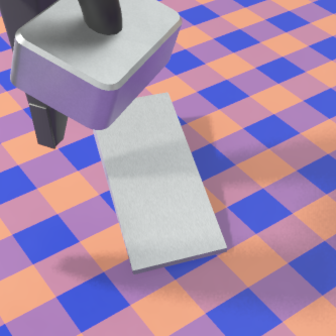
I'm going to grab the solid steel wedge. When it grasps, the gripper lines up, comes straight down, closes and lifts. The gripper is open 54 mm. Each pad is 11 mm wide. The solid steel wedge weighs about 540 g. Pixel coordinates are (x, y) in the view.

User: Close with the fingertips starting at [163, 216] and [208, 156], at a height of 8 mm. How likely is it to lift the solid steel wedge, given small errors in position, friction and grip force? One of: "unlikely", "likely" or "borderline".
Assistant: unlikely
